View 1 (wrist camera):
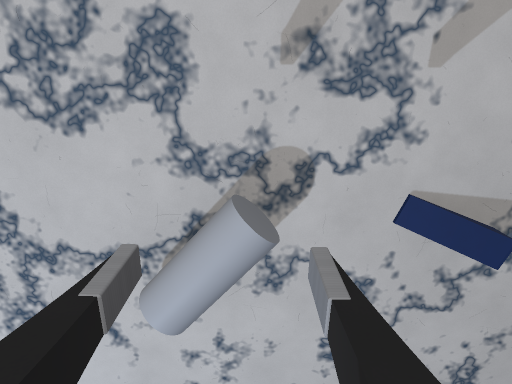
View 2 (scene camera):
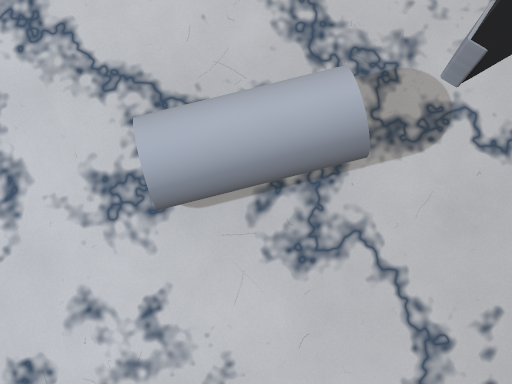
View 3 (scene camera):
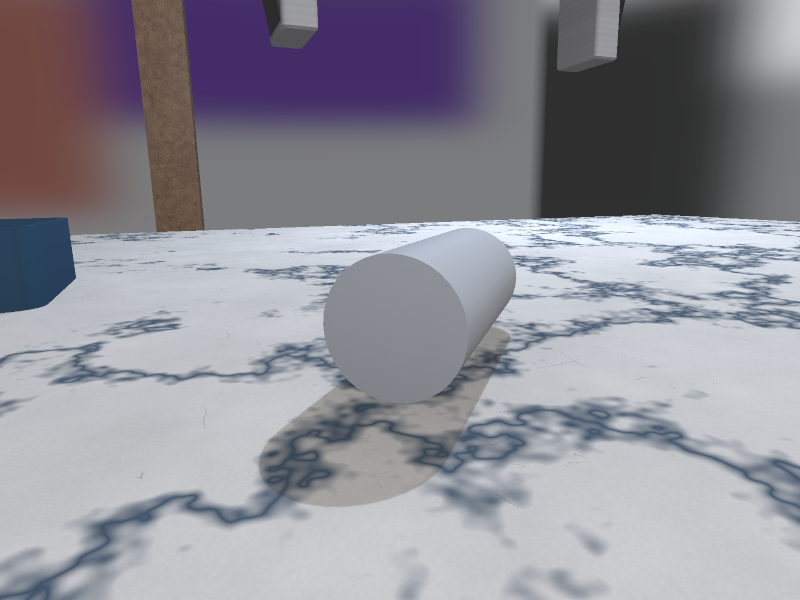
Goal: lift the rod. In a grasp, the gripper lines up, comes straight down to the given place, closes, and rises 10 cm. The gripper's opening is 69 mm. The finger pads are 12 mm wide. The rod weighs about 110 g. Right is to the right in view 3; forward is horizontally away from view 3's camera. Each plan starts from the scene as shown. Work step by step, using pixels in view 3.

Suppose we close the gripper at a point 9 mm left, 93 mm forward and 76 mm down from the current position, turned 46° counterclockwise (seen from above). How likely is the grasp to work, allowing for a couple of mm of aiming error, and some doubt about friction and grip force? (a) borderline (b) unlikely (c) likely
Open fingertips: [381, 312] and [435, 282]
Their height above the table: 13 mm
Way in: a finger hits the rod at [398, 257].
Answer: b

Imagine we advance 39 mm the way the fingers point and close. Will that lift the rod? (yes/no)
Open fingertips: [319, 227] and [566, 217]
Their height above the table: 50 mm
Way in: clear.
Between the pads: nothing. They close 9 mm short of it.
Answer: no
